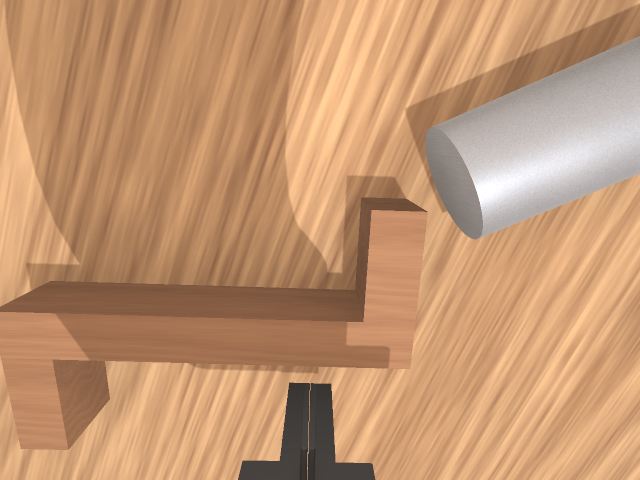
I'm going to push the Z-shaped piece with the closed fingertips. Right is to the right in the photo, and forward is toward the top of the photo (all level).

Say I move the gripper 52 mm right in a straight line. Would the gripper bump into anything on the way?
No
